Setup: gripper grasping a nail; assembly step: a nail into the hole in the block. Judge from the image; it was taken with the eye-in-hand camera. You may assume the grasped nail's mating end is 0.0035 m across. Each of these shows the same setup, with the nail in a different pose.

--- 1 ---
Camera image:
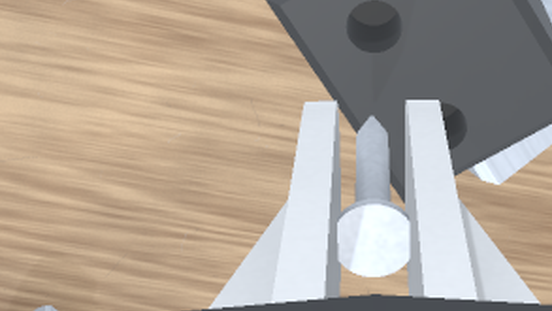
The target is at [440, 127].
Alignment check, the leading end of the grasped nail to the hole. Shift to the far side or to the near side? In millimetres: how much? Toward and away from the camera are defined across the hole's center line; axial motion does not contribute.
2.6 mm to the far side
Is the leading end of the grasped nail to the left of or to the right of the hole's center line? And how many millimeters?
7.7 mm left
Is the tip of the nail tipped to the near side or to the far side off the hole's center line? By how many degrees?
0°
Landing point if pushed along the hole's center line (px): [371, 112]

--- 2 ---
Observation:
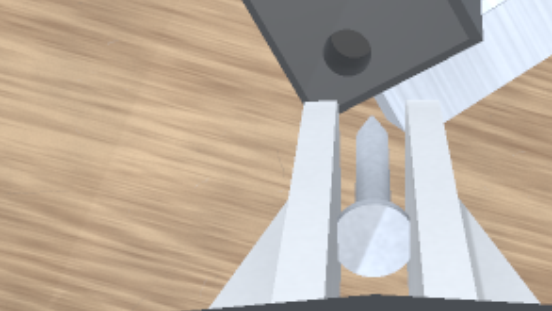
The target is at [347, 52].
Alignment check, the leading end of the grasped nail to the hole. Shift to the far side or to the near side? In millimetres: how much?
1.2 mm to the near side
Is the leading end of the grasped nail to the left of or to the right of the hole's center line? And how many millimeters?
5.2 mm right
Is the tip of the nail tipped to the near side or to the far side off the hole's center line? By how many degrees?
5° to the near side
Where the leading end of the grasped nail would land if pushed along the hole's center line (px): [382, 73]

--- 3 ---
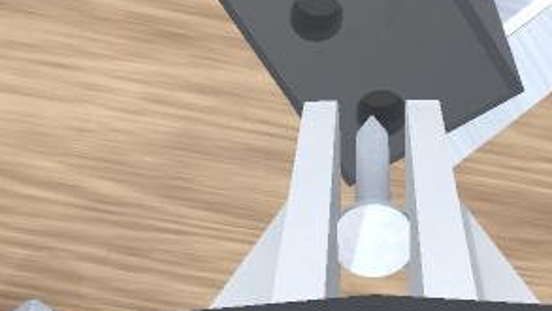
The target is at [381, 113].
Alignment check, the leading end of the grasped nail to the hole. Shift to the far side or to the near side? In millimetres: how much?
2.7 mm to the far side
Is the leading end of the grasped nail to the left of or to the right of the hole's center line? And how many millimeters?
1.1 mm left
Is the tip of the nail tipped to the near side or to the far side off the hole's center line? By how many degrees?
0°
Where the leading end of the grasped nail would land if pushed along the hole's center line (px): [371, 93]

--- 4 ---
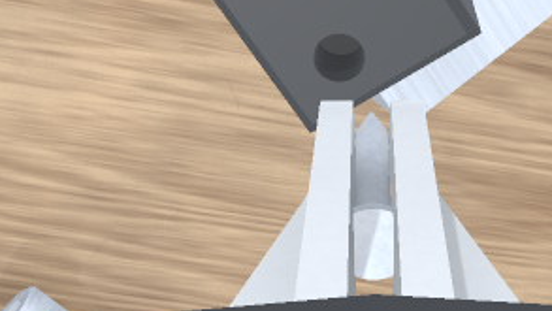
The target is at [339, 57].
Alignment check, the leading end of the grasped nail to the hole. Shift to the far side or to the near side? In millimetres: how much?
2.8 mm to the near side
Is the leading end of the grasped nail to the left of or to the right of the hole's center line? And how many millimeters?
3.9 mm right
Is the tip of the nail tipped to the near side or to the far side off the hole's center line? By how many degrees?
2° to the near side
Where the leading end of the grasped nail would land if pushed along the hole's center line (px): [370, 79]

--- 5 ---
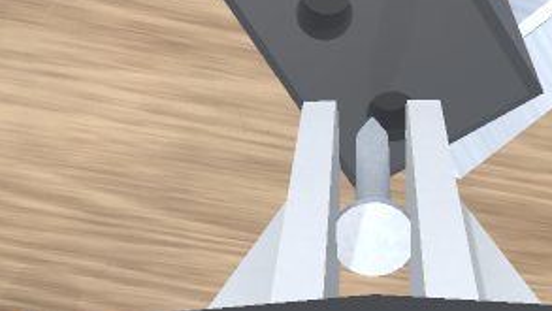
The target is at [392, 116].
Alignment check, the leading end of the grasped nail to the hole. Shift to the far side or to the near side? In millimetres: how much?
0.0 mm
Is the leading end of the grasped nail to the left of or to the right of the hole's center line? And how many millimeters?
2.4 mm left
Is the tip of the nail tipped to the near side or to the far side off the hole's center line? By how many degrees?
0°
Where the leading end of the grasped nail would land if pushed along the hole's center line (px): [371, 117]

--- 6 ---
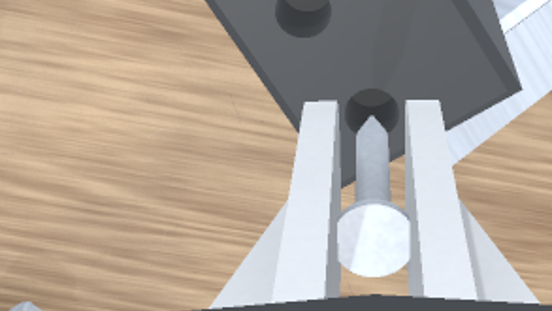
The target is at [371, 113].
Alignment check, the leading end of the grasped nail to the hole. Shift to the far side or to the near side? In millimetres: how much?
0.0 mm
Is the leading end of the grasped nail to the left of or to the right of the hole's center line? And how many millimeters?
0.0 mm
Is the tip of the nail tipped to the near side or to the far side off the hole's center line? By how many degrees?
0°
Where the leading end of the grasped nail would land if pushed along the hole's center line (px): [371, 113]

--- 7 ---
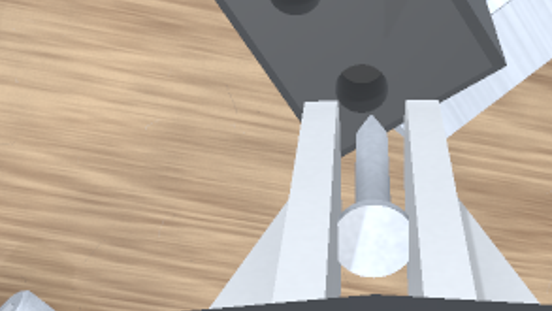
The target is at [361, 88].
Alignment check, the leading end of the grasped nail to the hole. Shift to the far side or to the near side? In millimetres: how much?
0.8 mm to the near side
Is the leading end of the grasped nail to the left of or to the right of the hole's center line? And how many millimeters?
1.1 mm right
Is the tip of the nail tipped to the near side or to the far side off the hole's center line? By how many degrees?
0°
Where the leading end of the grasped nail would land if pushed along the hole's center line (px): [370, 94]

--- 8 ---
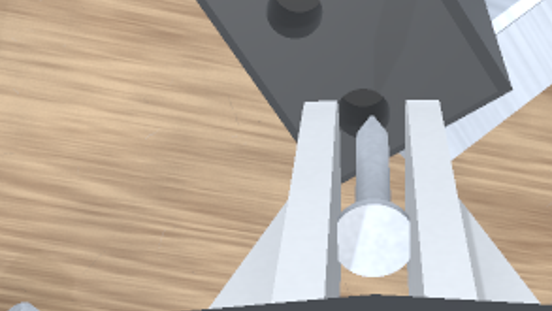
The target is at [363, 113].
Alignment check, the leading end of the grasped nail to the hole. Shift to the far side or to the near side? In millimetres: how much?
0.3 mm to the far side
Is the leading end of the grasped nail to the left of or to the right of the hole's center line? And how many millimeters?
1.0 mm right
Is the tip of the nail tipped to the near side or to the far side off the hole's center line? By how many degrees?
0°
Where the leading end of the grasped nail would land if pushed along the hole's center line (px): [371, 111]
